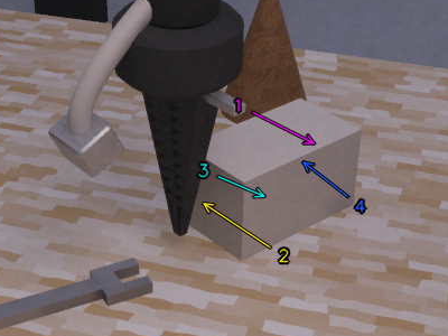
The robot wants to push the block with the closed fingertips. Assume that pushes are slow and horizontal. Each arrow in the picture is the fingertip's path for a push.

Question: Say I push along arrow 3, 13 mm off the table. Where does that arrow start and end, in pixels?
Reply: From [217, 176] to [264, 196]

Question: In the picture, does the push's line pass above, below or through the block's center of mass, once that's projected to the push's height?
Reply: Through it

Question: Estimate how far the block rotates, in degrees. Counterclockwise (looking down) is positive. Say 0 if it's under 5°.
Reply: 0
